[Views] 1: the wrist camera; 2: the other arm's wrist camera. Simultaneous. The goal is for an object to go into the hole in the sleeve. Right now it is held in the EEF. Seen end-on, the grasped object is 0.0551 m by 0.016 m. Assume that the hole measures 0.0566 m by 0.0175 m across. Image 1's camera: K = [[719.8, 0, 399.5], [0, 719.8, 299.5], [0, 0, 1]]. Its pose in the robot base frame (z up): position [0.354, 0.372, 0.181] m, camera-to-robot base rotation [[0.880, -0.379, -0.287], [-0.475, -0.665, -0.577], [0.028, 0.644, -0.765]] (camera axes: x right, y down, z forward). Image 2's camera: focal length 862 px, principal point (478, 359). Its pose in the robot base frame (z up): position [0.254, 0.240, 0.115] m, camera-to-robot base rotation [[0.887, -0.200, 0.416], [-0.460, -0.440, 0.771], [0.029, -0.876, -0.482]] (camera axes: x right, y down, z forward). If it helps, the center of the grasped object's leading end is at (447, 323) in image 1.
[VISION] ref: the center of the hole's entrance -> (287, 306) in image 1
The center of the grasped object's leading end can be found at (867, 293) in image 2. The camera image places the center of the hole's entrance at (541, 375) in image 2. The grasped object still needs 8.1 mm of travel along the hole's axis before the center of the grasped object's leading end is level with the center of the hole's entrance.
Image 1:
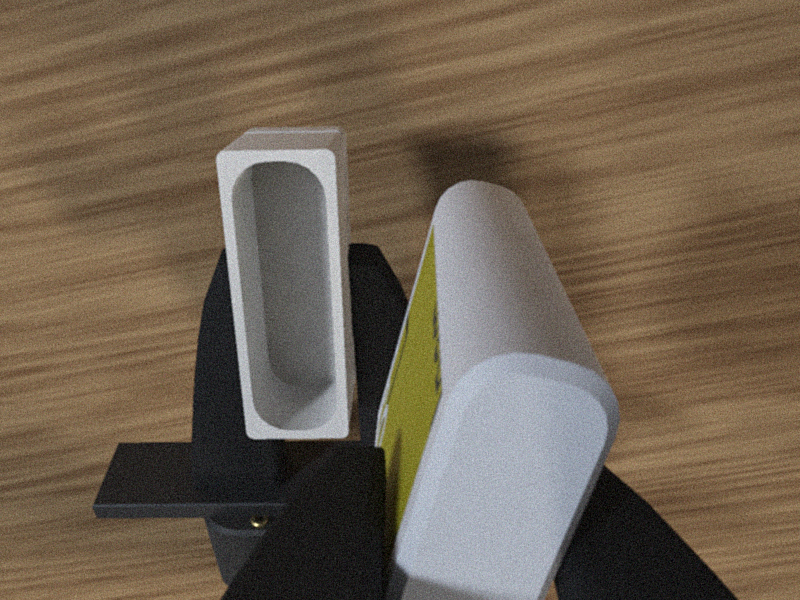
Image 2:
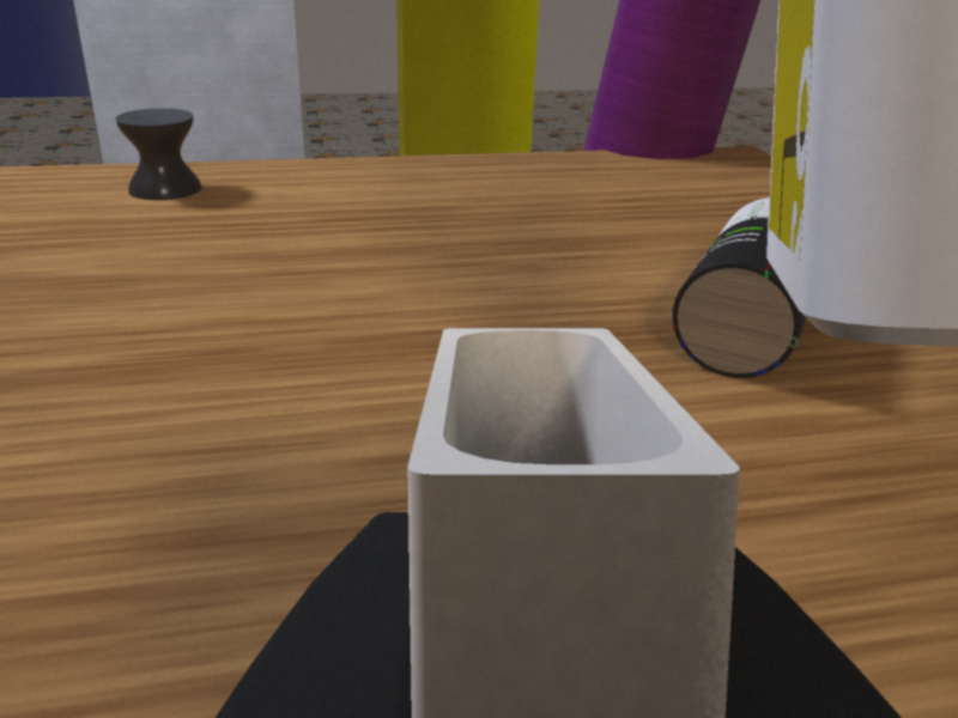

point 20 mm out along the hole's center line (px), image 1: (269, 351)
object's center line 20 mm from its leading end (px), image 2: (882, 73)
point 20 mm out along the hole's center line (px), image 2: (544, 165)
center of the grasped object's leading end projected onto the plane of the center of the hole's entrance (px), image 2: (860, 376)
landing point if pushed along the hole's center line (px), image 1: (445, 306)
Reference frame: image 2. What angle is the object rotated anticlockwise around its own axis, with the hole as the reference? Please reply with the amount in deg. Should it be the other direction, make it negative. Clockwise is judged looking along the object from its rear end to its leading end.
-14.9
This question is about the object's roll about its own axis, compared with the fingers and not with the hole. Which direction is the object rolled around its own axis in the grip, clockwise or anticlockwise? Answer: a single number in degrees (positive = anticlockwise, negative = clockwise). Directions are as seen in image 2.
-14.9
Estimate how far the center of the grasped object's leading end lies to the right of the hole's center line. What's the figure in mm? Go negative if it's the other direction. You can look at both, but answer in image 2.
29.9
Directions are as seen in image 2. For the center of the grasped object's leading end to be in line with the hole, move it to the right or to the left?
left
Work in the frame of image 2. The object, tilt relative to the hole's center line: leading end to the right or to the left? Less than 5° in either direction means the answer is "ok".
ok
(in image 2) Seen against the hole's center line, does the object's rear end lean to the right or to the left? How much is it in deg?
left, 0.9°
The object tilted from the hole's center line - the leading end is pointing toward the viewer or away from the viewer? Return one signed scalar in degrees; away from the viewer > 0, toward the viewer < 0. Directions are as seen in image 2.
1.4
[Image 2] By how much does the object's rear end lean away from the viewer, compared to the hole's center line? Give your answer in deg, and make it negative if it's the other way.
-1.4
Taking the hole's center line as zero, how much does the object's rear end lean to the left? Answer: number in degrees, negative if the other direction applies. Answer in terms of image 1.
1.0
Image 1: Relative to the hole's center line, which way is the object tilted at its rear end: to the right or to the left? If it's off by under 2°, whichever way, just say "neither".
neither
